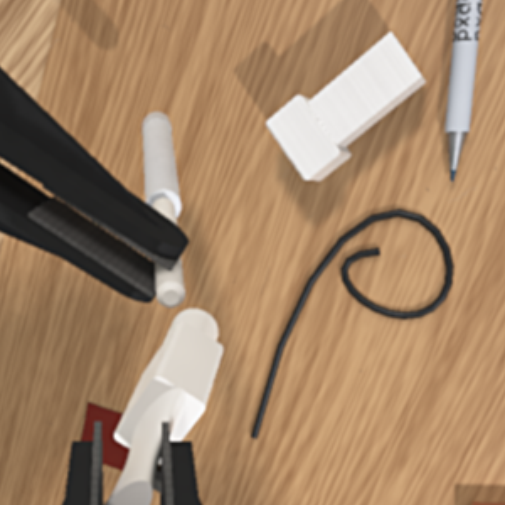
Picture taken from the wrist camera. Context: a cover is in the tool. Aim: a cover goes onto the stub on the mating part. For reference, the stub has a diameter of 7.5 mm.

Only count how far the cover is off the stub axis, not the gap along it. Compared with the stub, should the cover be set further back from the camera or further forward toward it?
Further forward

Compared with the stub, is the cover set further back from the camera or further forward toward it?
Further back

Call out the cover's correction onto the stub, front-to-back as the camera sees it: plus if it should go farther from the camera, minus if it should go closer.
-6.2 mm

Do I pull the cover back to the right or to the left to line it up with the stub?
left

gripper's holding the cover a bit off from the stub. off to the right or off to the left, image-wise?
to the right

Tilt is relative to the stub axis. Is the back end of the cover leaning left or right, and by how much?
Left, 13°

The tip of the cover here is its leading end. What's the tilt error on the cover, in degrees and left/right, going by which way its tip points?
13° right

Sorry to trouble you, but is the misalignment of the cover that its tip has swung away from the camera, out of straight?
Yes
